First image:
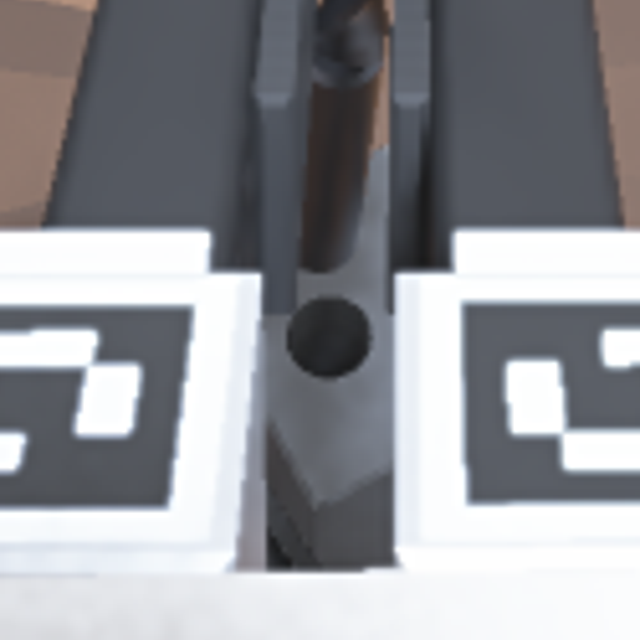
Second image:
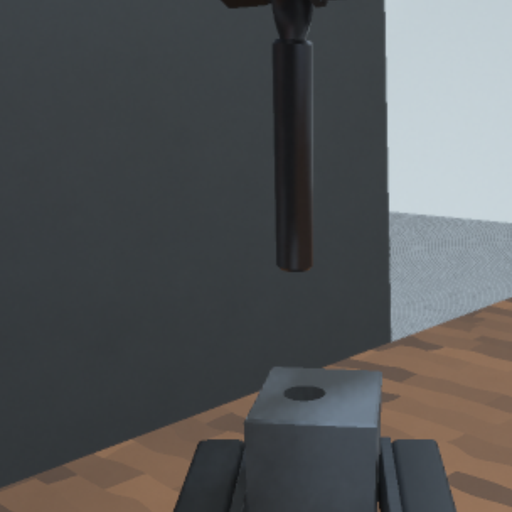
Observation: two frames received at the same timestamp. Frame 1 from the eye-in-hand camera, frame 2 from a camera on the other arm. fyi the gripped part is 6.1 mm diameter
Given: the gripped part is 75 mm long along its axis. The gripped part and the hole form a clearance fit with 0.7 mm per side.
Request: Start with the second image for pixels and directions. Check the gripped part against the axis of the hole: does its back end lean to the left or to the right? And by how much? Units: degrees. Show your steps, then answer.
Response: Leading end at x=294, y=268
30 mm back along its center line: x=293, y=67
If it were straight, that would be at x=291, y=67
The difference has a component of 1.6 px to the right
At about 6.76 px/mm, that's 1.6 / 6.76 = 0.2 mm
Its back end leans asin(0.2 / 30) = 0° that way
Final answer: 0°
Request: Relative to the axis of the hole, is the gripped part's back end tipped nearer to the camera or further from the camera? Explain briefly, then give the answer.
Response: If it were straight, the gripped part would be seen about 78° from end-on
It's seen about 76° from end-on
Its back end leans 78 - 76 = 2° nearer to the camera, so its leading end points further from the camera
Final answer: Nearer
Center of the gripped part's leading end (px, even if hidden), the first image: x=319, y=239
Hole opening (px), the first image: x=329, y=337
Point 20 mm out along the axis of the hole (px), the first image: x=332, y=241
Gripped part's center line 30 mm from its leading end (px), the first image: x=338, y=69
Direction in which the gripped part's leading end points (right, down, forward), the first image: [-0.12, 0.55, 0.82]
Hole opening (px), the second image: x=304, y=393
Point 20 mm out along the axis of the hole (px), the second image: x=302, y=281
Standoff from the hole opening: 22.1 mm
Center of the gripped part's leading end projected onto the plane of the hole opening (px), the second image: x=296, y=393
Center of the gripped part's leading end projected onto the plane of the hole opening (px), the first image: x=317, y=346
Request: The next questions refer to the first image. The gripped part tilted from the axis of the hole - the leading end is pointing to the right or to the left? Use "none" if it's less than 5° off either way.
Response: none
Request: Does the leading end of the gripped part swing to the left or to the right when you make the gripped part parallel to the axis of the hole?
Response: Right
